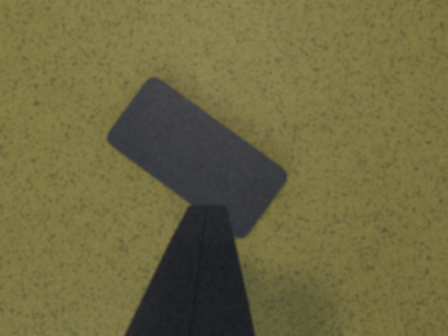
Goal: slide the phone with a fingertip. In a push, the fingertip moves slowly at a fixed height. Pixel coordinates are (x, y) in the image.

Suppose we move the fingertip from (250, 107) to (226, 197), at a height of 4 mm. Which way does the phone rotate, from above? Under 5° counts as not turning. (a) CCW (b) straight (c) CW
c
